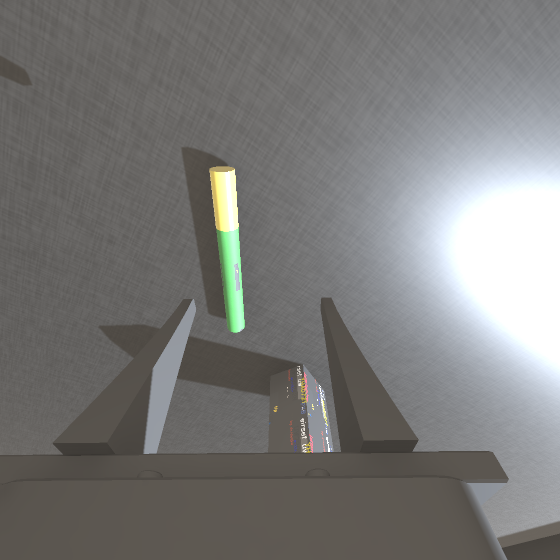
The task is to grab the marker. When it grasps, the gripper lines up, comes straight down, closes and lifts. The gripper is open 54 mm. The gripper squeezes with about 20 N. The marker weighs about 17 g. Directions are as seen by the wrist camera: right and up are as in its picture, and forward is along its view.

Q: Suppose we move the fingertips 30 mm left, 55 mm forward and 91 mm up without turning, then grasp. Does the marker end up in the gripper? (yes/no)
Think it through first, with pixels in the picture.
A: Open fingertips: [174, 152] and [259, 151]
Their height above the table: 8 mm
Way in: clear.
Between the pads: nothing. They close 7 mm to the side of it.
Answer: no
